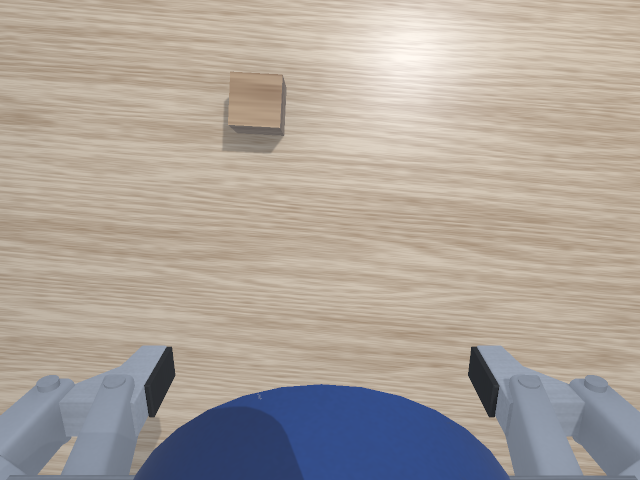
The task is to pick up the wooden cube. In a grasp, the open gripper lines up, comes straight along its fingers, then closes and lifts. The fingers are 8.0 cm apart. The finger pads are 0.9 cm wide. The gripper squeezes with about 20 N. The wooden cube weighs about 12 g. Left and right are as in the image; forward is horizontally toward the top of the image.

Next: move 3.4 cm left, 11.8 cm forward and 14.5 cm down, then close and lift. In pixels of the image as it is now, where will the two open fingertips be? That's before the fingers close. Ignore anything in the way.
(191, 72) and (331, 71)

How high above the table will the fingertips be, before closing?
0.6 cm

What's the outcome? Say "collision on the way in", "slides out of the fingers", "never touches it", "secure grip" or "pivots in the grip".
secure grip

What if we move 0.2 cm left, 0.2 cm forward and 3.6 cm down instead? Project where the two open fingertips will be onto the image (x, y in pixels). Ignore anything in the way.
(202, 319) and (431, 319)

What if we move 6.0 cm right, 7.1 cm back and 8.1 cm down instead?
(365, 453) and (540, 453)

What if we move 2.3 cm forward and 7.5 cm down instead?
(228, 250) and (414, 250)

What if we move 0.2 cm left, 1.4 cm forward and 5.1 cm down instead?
(211, 279) and (421, 279)

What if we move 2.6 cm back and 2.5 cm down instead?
(200, 413) and (442, 413)

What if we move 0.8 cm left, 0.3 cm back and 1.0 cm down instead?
(158, 359) and (431, 359)

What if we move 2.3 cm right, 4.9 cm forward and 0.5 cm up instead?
(255, 176) and (573, 175)
